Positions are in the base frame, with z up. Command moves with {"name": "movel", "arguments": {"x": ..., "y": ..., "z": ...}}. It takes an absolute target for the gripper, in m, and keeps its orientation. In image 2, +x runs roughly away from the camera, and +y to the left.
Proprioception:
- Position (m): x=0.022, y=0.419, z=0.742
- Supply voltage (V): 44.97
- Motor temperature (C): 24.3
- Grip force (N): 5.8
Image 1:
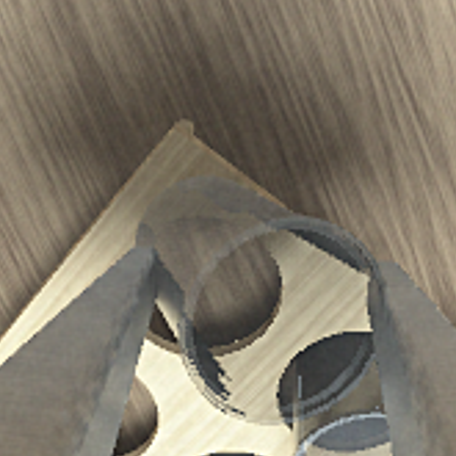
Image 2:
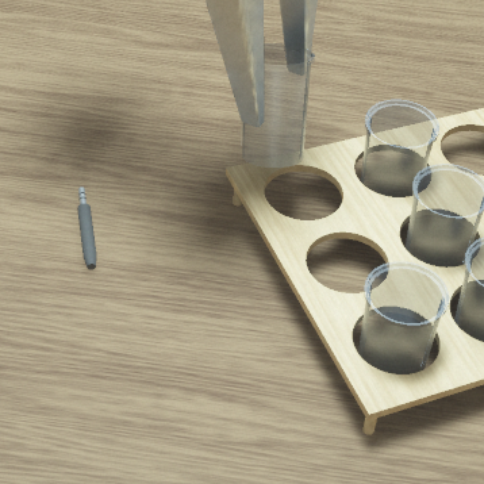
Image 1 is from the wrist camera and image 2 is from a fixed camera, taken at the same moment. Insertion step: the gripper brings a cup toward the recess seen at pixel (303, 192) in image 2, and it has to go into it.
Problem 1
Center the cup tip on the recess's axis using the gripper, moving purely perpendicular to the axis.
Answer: {"name": "movel", "arguments": {"x": 0.011, "y": 0.403, "z": 0.742}}
